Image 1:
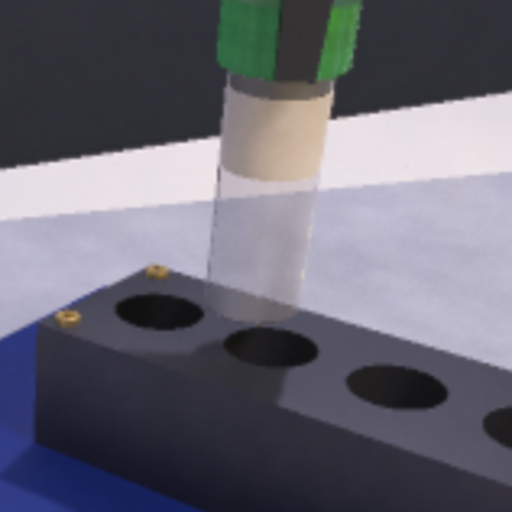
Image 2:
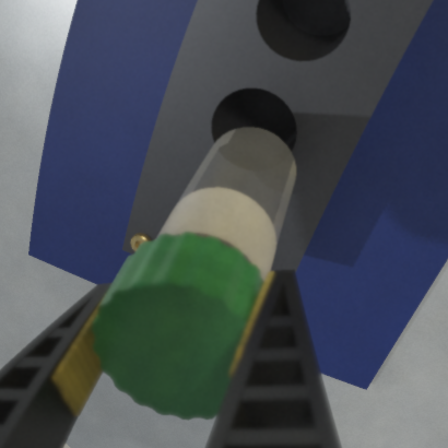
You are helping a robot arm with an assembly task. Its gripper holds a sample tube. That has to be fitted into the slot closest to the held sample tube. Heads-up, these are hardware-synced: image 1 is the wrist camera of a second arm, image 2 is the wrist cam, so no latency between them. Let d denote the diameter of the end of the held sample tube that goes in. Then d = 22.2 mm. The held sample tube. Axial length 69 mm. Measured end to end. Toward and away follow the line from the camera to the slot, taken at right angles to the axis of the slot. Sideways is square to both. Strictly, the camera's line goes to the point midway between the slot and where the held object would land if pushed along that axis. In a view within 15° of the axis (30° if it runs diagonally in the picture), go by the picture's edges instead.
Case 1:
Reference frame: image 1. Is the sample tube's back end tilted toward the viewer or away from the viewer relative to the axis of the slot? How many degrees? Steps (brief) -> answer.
If it were straight, the sample tube would be seen about 67° from end-on
It's seen about 64° from end-on
Its back end leans 67 - 64 = 3° toward the viewer, so its tip points away from the viewer
Final answer: Toward, 3 degrees

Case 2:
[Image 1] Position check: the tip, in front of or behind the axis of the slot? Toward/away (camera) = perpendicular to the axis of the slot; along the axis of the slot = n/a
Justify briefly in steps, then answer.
Image 1: tip at [251, 305], slot at [271, 347]
Image 2: tip at [251, 168], slot at [253, 130]
Let g be the gap along the axis, d the offset away from image 1's camera, and s the offset to the right in image 1
s ≈ -5.9 mm
In image 1 it looks 9.1 mm out along the axis: 0.91 g + 0.41 d = 9.1
In image 2 it looks 4.9 mm across the axis (right is positive): -0.79 d - 0.62 s = 4.9
Solving: g = 10.7 mm, d = -1.6 mm
Final answer: In front

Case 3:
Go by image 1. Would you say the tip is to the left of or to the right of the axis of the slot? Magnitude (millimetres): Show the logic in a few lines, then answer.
Tip at [251, 305], slot at [271, 347]
Gap along the axis ≈ 10.8 mm
Pushed straight in, it lands at [245, 347]
Its miss has a component of 25.0 px to the left
Scale that way ≈ 4.23 px/mm
Offset = 25.0 / 4.23 = 5.9 mm
Final answer: Left, 5.9 mm

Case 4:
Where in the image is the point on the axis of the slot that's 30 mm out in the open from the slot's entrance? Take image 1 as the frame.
[288, 225]

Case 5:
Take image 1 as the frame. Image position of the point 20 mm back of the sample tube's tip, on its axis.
[261, 224]

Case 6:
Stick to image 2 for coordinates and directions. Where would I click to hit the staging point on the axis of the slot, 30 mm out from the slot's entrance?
[220, 180]

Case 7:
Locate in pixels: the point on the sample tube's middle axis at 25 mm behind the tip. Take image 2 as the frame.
[230, 217]

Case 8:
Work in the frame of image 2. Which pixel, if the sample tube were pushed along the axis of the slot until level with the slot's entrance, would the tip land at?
[261, 151]

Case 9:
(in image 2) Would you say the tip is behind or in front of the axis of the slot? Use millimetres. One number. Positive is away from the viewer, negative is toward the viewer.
+3.8

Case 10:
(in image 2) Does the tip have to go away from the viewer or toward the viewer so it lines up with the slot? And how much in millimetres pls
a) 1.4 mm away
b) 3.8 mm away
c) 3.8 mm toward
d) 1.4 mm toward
c
